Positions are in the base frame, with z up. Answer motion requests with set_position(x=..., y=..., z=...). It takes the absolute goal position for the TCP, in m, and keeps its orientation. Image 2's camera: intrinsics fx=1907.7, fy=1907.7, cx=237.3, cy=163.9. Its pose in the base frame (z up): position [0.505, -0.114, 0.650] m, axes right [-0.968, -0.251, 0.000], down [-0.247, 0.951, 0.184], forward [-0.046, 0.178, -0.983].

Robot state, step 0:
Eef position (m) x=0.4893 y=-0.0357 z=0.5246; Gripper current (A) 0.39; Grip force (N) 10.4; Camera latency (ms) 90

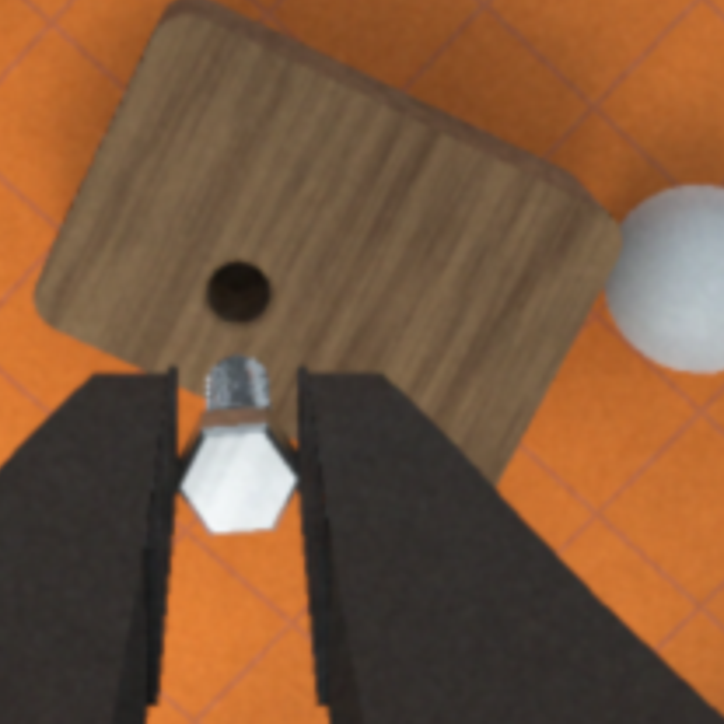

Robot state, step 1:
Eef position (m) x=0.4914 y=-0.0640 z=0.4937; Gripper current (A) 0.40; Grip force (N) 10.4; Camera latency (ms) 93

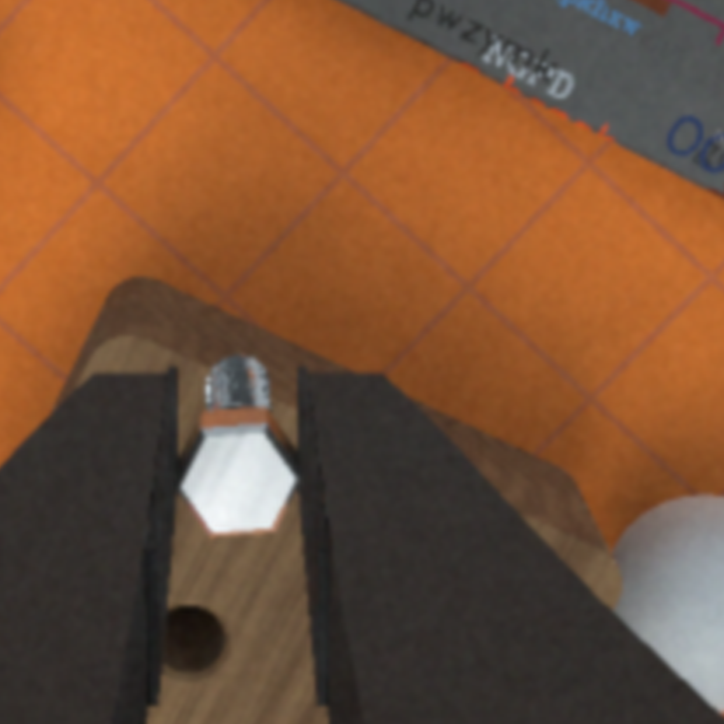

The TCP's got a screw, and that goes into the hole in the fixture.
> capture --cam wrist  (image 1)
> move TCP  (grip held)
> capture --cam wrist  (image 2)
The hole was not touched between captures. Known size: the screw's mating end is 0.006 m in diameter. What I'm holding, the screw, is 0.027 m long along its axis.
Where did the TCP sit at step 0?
x=0.4893 y=-0.0357 z=0.5246
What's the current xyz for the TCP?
x=0.4914 y=-0.0640 z=0.4937
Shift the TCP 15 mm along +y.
set_position(x=0.4914, y=-0.0490, z=0.4937)
